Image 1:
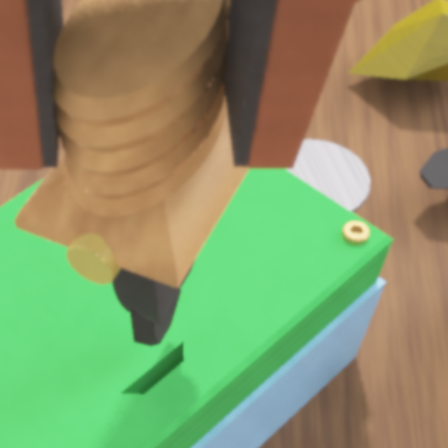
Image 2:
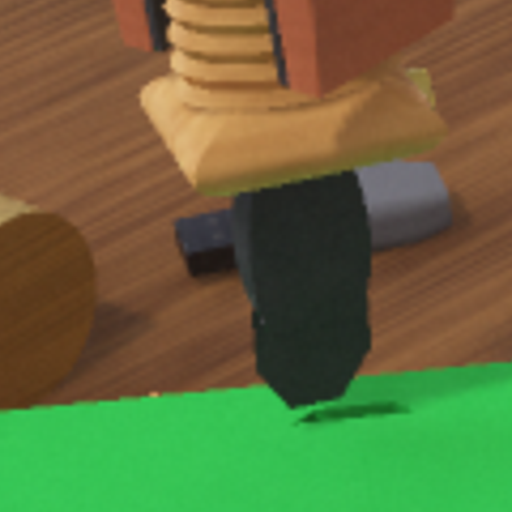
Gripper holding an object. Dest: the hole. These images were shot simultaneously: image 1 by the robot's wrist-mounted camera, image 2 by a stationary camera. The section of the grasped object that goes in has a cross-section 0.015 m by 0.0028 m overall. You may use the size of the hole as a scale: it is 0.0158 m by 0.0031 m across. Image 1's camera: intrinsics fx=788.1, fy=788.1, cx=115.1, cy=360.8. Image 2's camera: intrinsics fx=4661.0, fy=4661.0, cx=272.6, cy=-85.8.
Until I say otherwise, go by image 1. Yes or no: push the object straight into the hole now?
No. Tilt the object's tail end 3° right, pivoting on its tip. Twist it 19° clockwise, as seen from its tail end. Move the object 1 mm left and 6 mm closer to the camera. Then push it straight in.
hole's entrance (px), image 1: (158, 372)
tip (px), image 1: (162, 333)
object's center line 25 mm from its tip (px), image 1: (156, 243)
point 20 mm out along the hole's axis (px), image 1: (159, 305)
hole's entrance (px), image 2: (354, 411)
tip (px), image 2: (314, 401)
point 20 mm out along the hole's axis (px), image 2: (335, 272)
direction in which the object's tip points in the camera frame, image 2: [0.07, 0.90, 0.42]
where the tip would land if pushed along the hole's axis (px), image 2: (318, 429)
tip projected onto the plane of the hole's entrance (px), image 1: (162, 345)
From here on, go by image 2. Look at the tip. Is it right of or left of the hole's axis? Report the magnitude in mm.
5 mm left
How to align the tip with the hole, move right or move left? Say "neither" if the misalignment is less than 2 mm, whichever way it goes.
right
